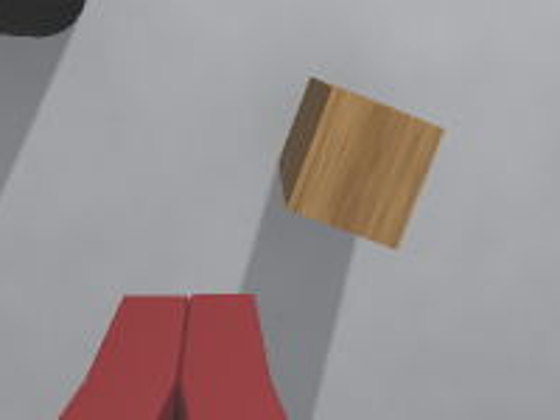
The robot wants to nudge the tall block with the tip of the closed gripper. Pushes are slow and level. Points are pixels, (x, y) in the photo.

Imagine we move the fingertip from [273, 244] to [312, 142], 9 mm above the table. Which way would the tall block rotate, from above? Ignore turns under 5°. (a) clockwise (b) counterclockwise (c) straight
a
